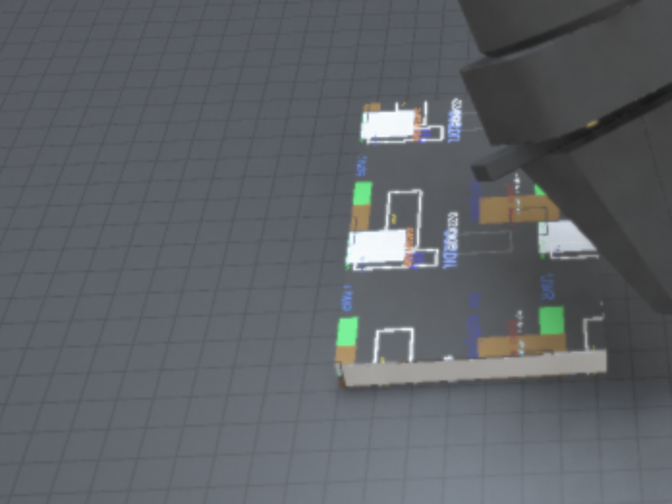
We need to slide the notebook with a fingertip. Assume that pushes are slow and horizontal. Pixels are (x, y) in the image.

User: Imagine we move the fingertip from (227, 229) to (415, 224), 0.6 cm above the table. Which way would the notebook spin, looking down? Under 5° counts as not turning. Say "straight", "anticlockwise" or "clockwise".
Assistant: straight
